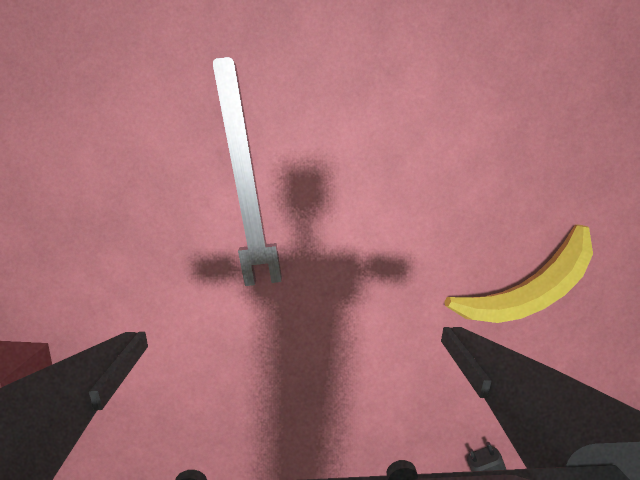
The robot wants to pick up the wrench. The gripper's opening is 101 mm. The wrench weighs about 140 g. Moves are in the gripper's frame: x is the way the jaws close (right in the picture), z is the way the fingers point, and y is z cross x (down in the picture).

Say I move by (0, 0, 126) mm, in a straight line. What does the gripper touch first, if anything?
Nothing
